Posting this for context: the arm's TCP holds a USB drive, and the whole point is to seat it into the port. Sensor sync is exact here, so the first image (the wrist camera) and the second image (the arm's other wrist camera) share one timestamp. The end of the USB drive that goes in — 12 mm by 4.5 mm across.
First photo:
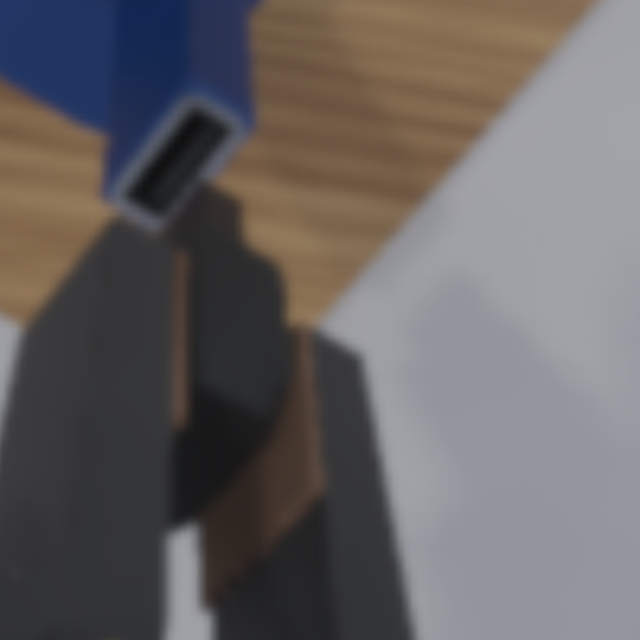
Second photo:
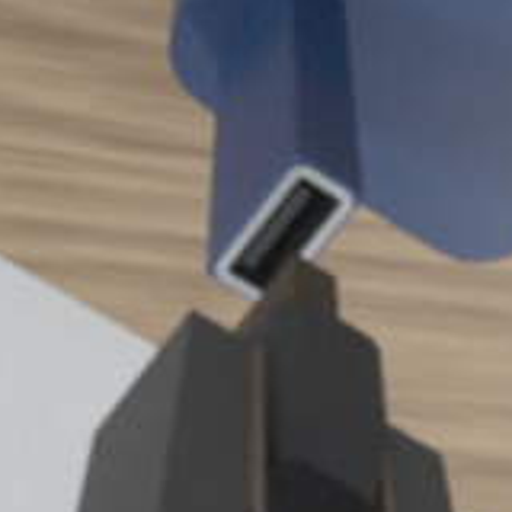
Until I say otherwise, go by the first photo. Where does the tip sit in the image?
(184, 236)
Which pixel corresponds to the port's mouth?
(177, 163)
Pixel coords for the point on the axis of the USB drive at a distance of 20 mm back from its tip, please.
(183, 372)
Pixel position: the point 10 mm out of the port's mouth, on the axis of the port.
(176, 219)
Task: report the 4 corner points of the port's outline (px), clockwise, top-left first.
(193, 102), (236, 128), (161, 221), (119, 197)
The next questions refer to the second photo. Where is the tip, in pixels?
(276, 313)
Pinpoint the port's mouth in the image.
(283, 236)
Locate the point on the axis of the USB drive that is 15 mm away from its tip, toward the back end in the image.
(277, 412)
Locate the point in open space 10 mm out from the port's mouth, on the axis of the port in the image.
(284, 291)
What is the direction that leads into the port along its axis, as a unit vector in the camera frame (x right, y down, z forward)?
[0.00, -0.48, 0.88]
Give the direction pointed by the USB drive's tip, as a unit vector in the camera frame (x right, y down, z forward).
[0.00, -0.48, 0.88]
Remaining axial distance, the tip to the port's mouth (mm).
13.2 mm
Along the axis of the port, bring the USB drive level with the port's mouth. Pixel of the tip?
(276, 238)
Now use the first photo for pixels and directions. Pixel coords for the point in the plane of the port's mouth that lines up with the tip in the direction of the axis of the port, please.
(184, 161)
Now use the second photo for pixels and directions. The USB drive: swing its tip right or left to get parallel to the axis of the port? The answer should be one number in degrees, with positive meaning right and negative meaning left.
0
